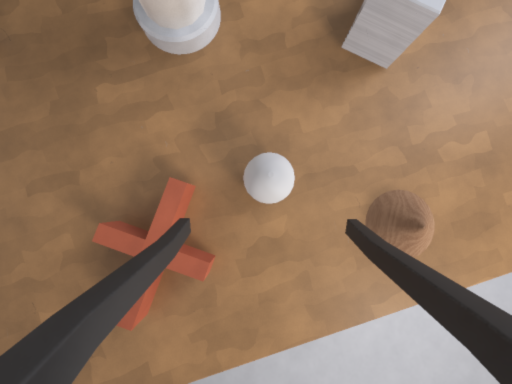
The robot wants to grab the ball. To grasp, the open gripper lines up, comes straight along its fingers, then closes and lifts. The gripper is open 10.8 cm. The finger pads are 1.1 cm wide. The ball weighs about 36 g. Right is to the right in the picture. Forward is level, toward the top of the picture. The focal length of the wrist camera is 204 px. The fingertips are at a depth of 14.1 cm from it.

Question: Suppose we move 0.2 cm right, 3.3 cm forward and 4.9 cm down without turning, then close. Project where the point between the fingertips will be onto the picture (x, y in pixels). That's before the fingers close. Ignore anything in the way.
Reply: (266, 185)

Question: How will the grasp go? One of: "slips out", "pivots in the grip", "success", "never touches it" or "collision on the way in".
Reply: success

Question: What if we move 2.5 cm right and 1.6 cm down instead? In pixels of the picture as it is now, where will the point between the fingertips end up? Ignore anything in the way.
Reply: (299, 223)

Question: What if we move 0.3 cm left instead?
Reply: (264, 226)

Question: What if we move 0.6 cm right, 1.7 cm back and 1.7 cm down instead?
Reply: (274, 246)

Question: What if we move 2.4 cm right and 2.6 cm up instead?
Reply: (314, 230)

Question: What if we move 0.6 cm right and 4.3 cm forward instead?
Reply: (276, 165)

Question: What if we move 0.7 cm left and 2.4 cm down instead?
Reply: (258, 223)

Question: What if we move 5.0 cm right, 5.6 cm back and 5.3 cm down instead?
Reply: (317, 280)

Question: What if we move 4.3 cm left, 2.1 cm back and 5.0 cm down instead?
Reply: (218, 243)
